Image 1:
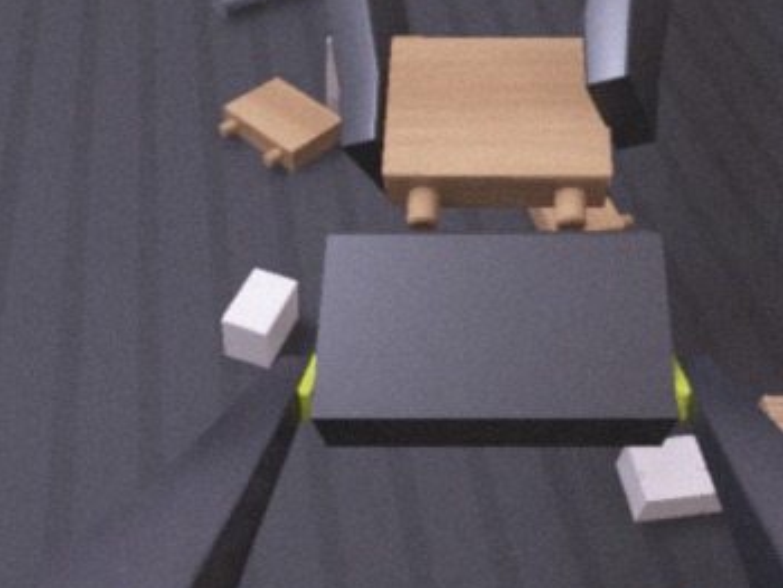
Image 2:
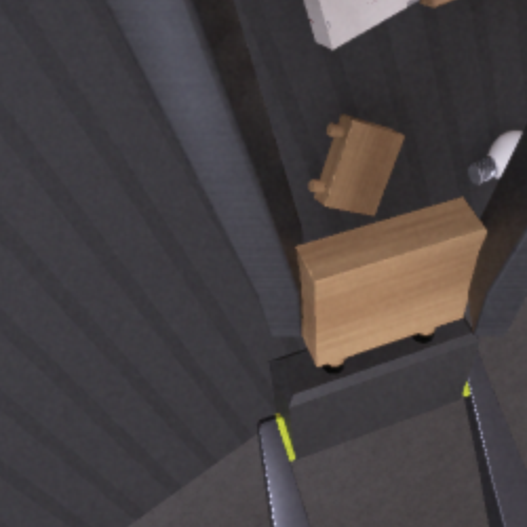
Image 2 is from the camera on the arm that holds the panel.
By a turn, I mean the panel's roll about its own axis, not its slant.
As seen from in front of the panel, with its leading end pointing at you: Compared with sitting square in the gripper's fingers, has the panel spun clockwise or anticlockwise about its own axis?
Clockwise
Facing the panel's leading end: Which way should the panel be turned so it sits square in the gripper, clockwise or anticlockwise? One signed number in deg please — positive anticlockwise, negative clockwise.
+22
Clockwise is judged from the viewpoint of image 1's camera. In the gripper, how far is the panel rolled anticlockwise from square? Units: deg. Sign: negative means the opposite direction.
-22
